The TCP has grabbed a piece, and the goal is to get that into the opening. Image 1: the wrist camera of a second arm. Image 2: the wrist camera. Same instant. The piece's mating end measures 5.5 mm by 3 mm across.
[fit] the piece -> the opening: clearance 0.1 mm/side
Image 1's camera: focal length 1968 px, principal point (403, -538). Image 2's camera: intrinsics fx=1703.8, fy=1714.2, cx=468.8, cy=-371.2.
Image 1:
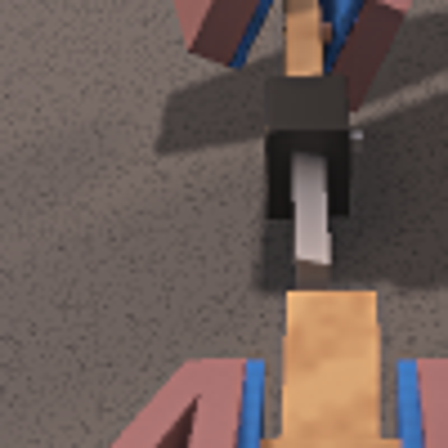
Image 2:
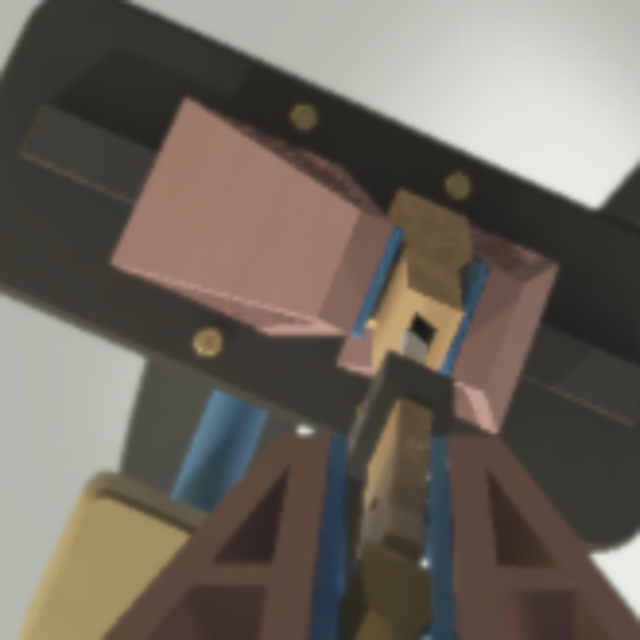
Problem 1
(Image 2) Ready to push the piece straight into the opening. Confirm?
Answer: Not yet. Swing the piece's tail end 2° right, pivoting on its leading end. Move the piece 1 mm right and 1 mm to the far side. Then push it straight in.

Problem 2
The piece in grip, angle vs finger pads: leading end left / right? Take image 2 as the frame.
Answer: right
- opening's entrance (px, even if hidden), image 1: (331, 343)
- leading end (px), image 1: (312, 283)
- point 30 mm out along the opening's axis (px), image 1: (334, 133)
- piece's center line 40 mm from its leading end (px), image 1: (302, 39)
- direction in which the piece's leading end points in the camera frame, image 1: [0.07, 0.26, -0.96]
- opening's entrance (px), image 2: (417, 340)
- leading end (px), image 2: (408, 355)
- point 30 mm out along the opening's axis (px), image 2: (422, 446)
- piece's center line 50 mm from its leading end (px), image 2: (389, 557)
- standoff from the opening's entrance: 9 mm
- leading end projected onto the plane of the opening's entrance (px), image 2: (407, 328)
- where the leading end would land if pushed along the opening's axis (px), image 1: (311, 351)

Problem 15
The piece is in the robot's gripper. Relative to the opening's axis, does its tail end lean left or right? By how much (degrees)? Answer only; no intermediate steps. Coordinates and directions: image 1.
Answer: left, 3°

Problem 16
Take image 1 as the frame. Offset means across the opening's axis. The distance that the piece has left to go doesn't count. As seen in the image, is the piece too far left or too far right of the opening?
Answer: Too far left

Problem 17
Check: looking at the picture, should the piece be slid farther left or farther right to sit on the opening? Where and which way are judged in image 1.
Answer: Farther right
